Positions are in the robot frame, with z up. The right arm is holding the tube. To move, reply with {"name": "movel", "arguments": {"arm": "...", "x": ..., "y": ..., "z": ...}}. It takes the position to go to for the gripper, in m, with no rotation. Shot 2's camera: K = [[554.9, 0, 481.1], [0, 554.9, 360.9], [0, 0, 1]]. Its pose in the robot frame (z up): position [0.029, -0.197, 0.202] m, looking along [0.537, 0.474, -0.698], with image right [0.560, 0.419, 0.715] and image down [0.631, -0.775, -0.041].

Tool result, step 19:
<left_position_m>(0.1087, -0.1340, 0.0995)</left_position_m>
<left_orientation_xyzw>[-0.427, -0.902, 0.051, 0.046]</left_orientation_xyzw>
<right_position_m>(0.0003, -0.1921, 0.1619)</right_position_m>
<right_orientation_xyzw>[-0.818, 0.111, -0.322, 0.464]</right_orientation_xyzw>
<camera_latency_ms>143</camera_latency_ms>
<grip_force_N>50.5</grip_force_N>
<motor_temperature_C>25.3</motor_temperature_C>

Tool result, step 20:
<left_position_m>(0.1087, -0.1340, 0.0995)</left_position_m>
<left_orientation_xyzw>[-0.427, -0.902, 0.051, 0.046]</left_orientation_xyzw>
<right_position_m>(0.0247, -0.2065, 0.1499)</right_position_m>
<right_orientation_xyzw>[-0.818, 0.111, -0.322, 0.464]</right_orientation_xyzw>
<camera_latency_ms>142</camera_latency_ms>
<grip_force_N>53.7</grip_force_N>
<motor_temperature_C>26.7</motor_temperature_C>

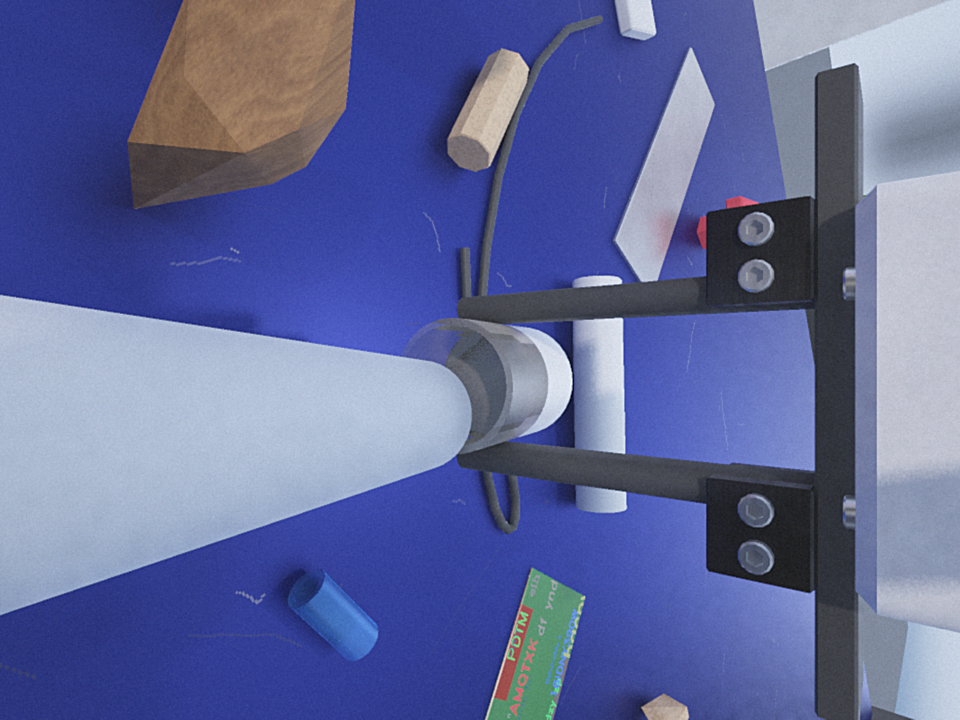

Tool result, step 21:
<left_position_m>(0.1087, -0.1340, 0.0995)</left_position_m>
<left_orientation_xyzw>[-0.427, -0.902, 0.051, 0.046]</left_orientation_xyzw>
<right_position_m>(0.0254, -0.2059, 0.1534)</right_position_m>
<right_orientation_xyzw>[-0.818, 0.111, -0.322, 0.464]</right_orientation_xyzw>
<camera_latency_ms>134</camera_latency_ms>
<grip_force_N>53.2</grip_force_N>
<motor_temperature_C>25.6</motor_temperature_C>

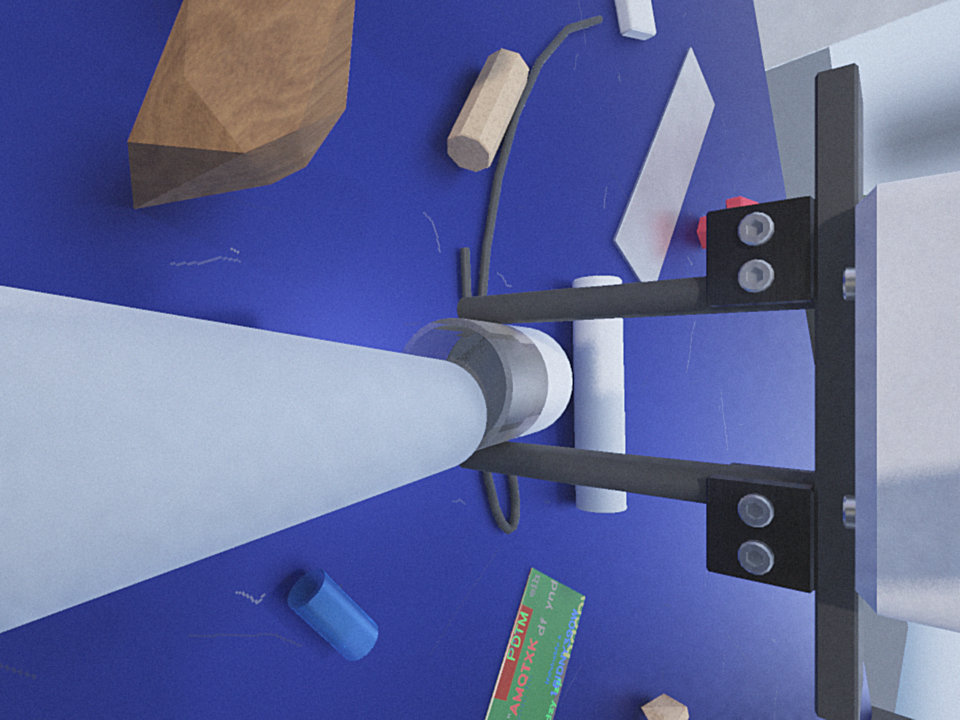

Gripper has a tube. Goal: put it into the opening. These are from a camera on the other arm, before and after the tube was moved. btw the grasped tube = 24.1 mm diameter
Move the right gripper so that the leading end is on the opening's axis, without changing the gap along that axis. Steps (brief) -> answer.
Now at (0.0254, -0.2059, 0.1534)
Move by (-0.0033, 0.0052, 0.0027)
x: 0.0254 - 0.0033 = 0.0221
y: -0.2059 + 0.0052 = -0.2007
z: 0.1534 + 0.0027 = 0.1561
Answer: {"name": "movel", "arguments": {"arm": "right", "x": 0.0221, "y": -0.2007, "z": 0.1561}}

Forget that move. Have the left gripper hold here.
{"name": "movel", "arguments": {"arm": "left", "x": 0.1087, "y": -0.1340, "z": 0.0995}}
